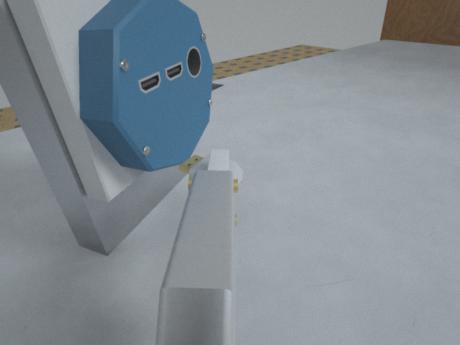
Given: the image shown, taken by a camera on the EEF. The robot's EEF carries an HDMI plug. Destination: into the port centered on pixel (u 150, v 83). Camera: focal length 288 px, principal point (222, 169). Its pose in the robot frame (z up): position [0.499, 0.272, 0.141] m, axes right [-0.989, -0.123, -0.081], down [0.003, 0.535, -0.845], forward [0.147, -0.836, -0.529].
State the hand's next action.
Tilt the HDMI plug's tail end 8 degrees up in the image and 5 degrees away from the camera, pivoting on its tip. Move the HDMI plug 38.5 mm up in the image and 17.9 mm towards the camera. Then guide it straight in.
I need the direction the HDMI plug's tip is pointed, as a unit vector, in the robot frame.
[0.90, -0.42, 0.08]
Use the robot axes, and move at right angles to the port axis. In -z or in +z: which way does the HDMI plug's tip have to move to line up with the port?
+z
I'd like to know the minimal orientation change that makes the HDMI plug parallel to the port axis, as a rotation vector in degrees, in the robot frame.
[1, 4, 8]
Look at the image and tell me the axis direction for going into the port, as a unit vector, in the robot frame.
[0.95, -0.30, 0.00]
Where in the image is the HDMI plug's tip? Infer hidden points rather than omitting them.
(186, 163)
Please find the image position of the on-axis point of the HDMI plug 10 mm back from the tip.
(201, 168)
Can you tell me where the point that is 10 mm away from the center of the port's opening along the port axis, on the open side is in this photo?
(167, 83)
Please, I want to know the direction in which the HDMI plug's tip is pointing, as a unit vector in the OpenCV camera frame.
[-0.85, -0.29, 0.44]
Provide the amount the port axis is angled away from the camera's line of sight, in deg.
52 degrees
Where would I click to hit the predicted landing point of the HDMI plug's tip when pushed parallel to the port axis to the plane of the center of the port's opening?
(165, 159)
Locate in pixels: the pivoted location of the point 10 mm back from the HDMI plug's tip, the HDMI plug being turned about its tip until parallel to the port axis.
(203, 166)
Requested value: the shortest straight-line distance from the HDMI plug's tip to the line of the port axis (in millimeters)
42.5 mm
